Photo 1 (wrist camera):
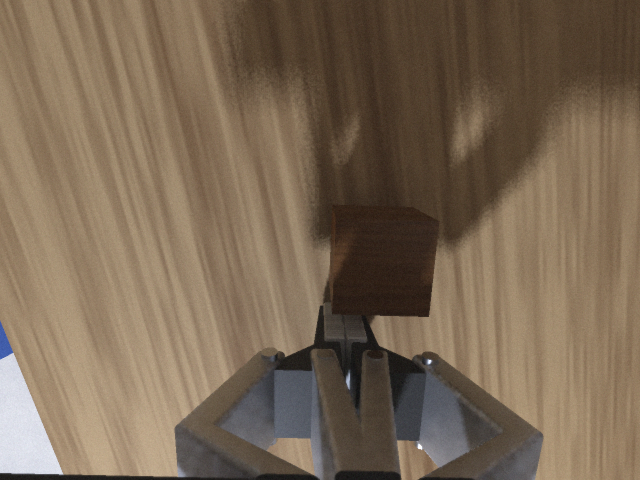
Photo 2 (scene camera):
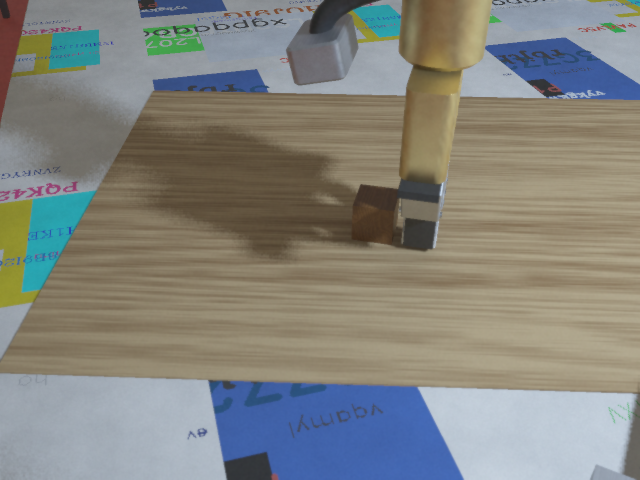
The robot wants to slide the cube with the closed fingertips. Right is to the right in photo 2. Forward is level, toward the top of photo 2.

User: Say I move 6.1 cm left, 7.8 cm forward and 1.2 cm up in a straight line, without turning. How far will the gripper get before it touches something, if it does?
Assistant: About 0.9 cm
